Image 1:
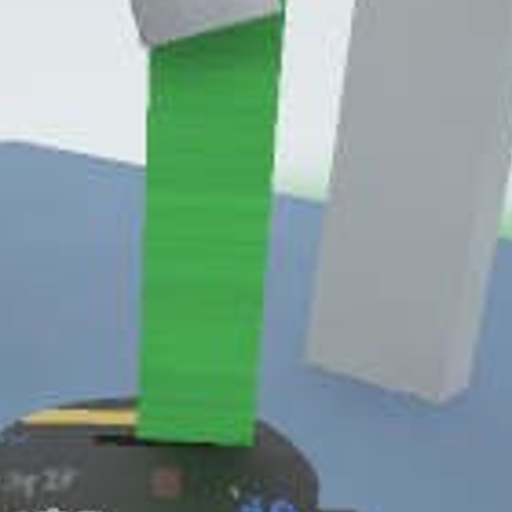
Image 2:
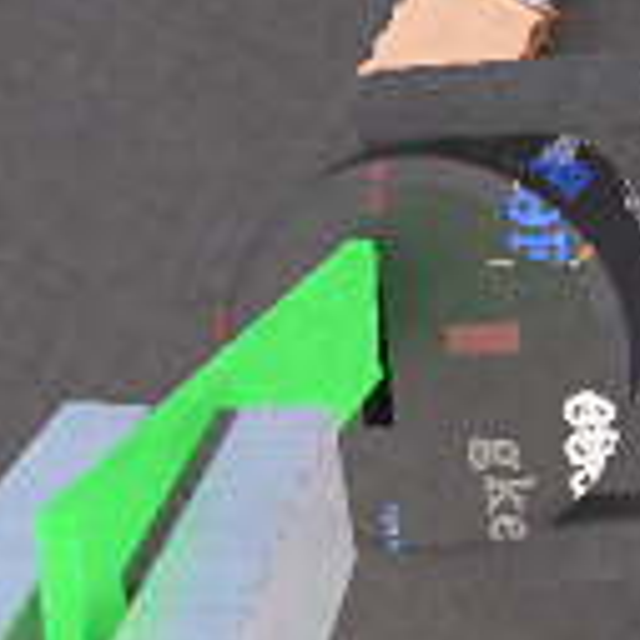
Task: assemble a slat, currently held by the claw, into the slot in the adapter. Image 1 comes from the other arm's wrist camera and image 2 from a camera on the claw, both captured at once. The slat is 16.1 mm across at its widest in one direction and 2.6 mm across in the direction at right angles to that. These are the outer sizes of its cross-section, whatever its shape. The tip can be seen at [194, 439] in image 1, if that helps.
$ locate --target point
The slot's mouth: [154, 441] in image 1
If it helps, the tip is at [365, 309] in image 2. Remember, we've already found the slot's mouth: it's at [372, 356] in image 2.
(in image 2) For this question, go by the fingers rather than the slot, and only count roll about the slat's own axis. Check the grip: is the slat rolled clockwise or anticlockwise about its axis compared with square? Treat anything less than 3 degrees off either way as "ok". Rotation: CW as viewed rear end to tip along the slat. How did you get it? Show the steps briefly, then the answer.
Across its tip, its midline runs from [353, 309] to [377, 309]
Square in the fingers, that would run from [353, 309] to [377, 309]
So it's rolled about 0°
So: ok

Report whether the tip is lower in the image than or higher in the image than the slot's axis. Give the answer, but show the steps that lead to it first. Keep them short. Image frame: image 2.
Tip at [365, 309], slot at [372, 356]
Gap along the axis ≈ 0.4 mm
Pushed straight in, it lands at [366, 308]
Its miss has a component of 47.6 px toward the top of the picture
Scale that way ≈ 8.51 px/mm
Offset = 47.6 / 8.51 = 5.6 mm
So: higher

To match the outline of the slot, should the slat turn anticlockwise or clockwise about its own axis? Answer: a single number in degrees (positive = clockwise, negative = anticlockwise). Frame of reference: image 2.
-2

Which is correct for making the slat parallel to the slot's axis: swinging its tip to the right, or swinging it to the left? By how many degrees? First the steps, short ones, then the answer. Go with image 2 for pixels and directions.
Tip at [365, 309]
50 mm back along its center line: [225, 457]
If it were straight, that would be at [202, 468]
The difference has a component of 24.1 px to the right
At about 11.66 px/mm, that's 24.1 / 11.66 = 2.1 mm
Its rear end leans asin(2.1 / 50) = 2° that way, so its tip points to the left
So: 2 degrees right

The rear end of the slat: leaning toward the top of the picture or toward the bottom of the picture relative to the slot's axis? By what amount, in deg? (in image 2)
1 degree up
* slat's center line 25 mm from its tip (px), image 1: [203, 268]
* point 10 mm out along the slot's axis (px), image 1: [156, 374]
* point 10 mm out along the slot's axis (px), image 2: [347, 383]
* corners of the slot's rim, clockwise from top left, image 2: [350, 284], [381, 283], [394, 426], [364, 427]
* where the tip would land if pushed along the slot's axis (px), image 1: [194, 441]

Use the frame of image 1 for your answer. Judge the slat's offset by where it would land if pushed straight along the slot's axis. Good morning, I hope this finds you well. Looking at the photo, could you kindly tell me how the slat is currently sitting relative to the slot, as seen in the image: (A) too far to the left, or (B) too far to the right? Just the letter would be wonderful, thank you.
B

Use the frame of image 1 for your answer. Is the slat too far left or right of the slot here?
right

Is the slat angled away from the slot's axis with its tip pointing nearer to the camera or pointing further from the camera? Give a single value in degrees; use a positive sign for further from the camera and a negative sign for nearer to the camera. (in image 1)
+2

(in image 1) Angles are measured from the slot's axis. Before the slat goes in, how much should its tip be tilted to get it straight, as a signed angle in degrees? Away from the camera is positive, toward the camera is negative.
-2°
